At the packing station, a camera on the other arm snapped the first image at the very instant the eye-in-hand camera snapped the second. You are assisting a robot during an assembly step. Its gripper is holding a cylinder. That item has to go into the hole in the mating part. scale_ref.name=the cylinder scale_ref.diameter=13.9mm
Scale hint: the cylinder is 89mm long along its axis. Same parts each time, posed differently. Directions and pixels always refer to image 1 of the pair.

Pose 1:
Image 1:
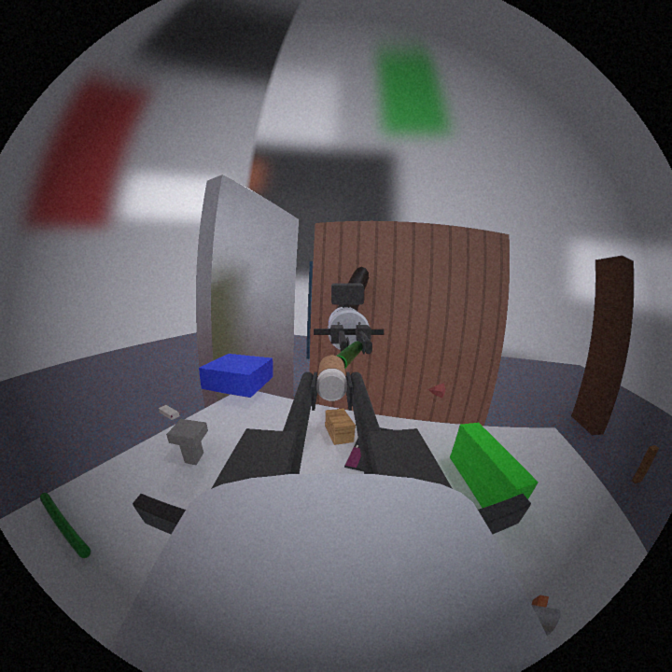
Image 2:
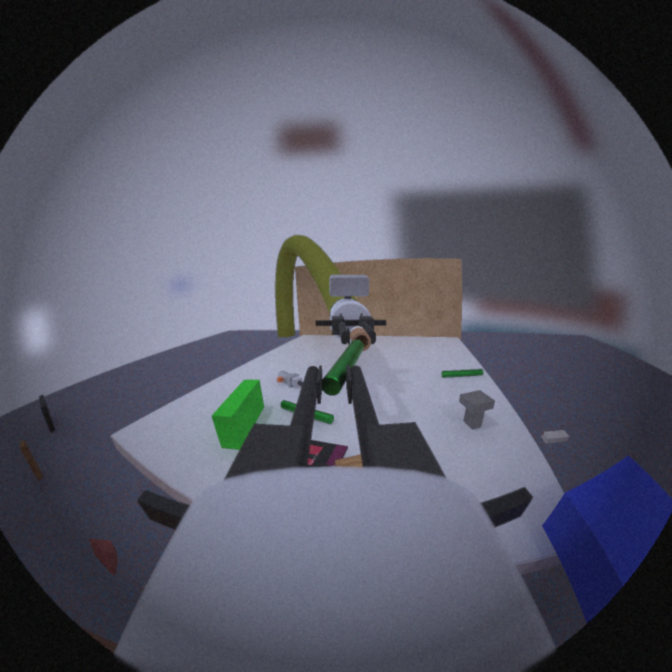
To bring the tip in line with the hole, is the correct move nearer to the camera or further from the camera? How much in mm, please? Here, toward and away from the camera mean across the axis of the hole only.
nearer, 1.3 mm

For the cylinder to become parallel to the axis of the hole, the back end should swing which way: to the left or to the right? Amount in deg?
left, 16°

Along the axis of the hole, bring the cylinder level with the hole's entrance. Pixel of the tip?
(339, 368)

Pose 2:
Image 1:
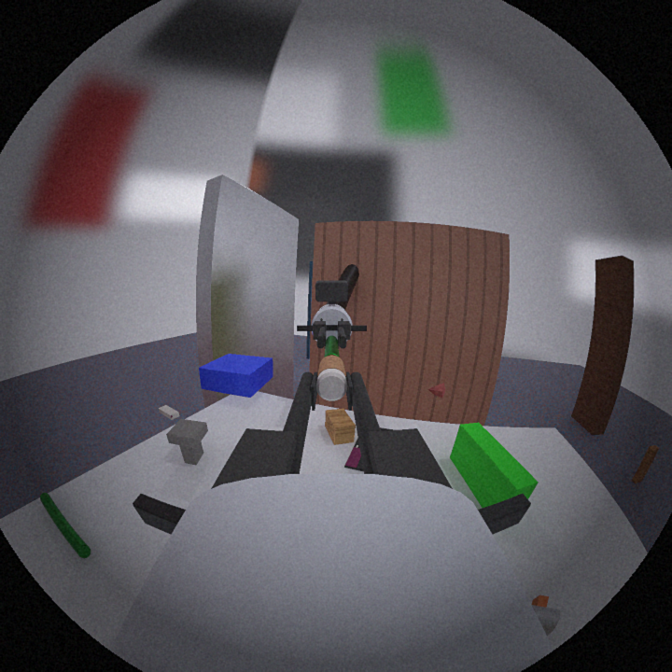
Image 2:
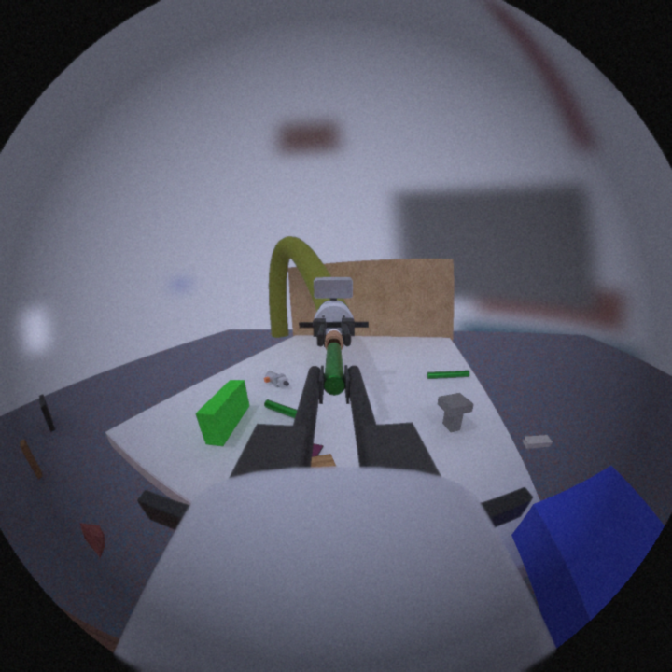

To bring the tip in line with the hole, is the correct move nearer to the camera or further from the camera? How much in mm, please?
0.0 mm

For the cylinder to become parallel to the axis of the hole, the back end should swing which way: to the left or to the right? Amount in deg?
0°

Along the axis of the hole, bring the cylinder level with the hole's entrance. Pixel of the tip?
(331, 367)

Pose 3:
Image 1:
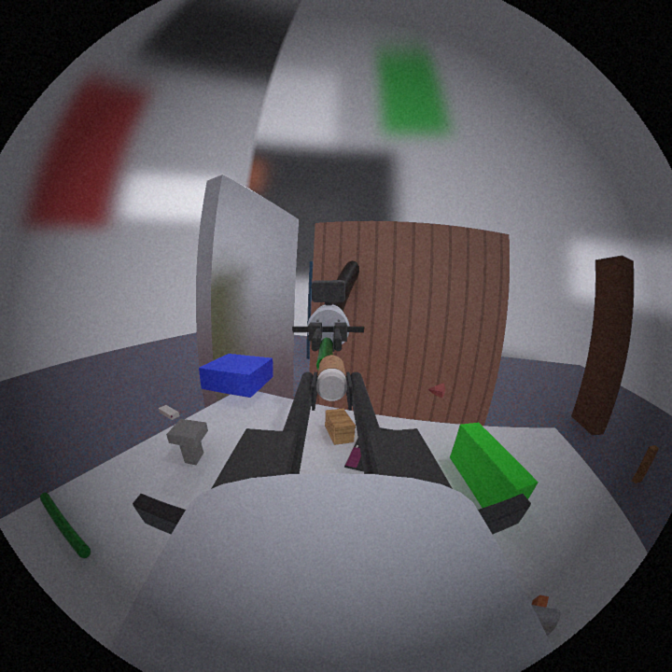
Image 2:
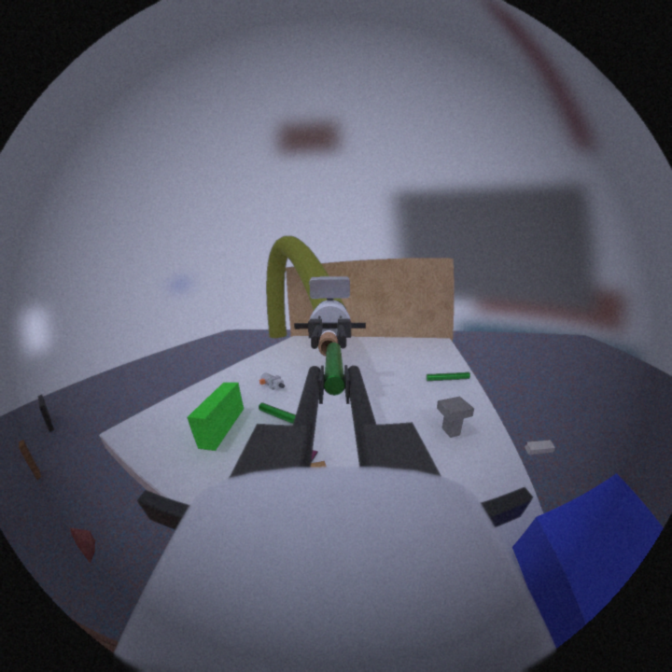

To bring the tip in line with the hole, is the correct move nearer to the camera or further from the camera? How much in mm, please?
nearer, 0.7 mm

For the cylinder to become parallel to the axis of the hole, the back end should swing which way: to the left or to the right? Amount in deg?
0°

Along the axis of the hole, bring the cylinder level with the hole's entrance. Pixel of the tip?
(324, 367)

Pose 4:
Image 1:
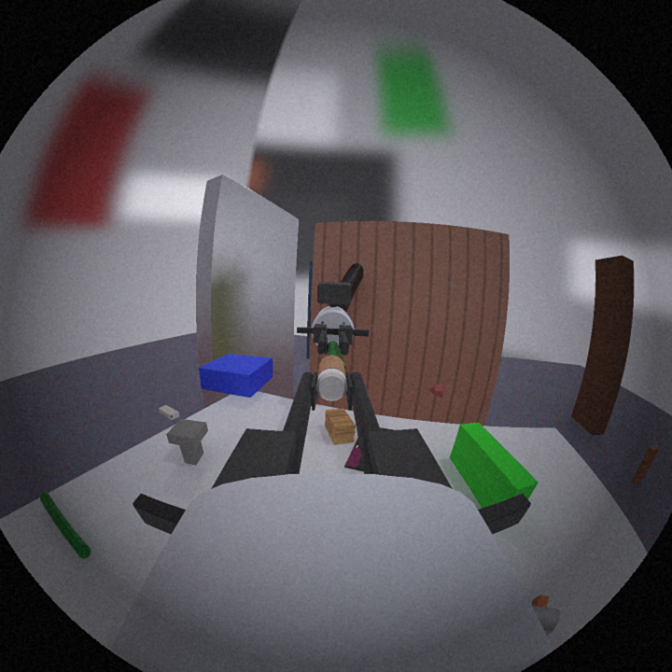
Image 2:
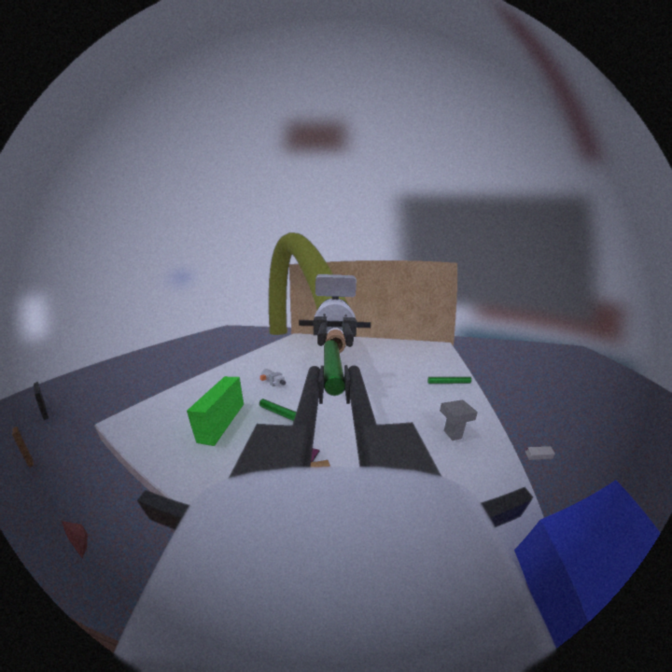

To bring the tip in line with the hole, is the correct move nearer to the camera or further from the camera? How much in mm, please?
nearer, 1.6 mm

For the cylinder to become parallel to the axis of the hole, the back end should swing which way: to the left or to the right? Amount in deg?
right, 2°

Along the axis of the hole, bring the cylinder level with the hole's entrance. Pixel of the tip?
(337, 368)

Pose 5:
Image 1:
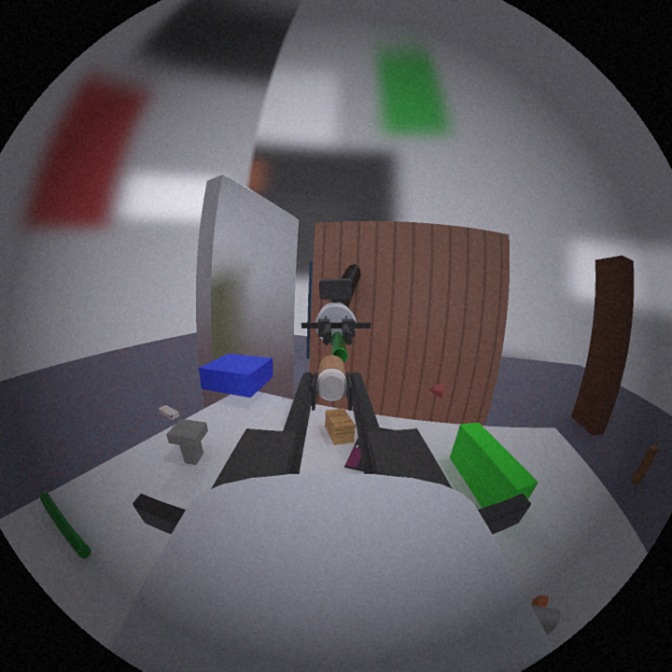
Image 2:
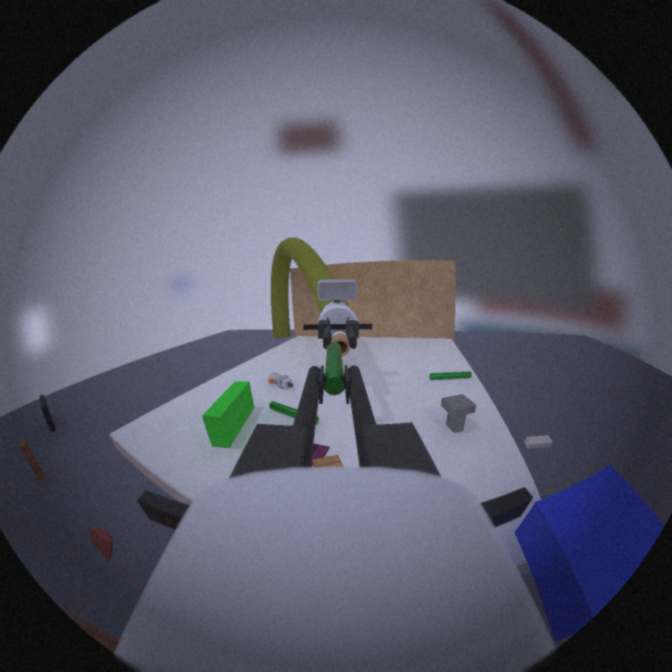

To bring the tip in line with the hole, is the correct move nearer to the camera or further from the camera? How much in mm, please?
further, 3.4 mm

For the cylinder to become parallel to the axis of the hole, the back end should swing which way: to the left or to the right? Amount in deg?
0°

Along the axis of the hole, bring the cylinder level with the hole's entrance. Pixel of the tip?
(340, 362)
